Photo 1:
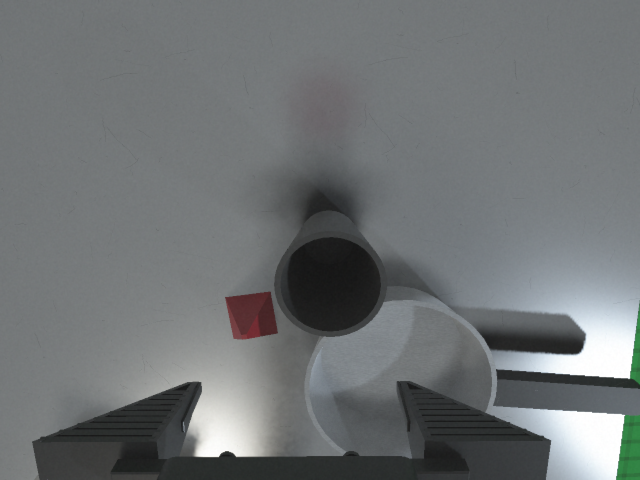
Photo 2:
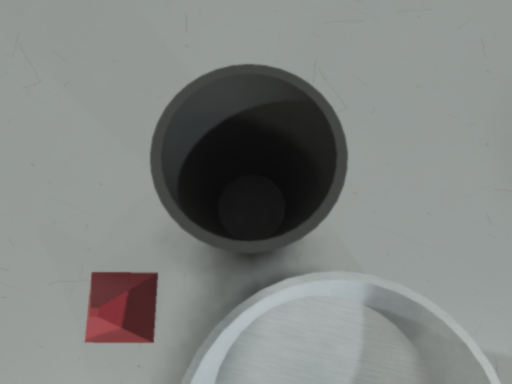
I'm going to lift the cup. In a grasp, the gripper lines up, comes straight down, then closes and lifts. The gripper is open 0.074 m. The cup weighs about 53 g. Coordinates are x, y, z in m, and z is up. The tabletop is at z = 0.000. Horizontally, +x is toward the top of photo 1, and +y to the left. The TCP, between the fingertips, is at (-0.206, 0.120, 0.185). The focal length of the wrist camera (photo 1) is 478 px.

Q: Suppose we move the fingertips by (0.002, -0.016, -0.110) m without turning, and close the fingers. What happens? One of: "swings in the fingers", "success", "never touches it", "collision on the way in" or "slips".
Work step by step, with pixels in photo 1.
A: Open fingertips: (272, 280) and (395, 280)
Their height above the table: 0.075 m
Way in: clear.
The fingers overlap it by 0.022 m from their tips.
Width at the pads: 0.061 m
Once gripped, the pads press on it head-on.
Weight: about 53 g
Center of mass: (329, 258), 0.005 m horizontally from the middle of where it's gripped
The pads can hold that.
Answer: success

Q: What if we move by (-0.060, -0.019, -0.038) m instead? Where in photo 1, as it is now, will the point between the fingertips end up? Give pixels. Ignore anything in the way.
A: (343, 451)

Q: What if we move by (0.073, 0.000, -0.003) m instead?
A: (297, 196)

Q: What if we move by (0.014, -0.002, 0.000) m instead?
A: (303, 353)

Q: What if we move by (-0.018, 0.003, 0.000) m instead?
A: (292, 427)

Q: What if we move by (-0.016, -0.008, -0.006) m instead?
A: (321, 413)

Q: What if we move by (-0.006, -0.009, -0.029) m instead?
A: (322, 362)

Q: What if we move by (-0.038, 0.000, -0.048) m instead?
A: (304, 399)

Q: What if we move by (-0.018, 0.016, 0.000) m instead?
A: (258, 426)
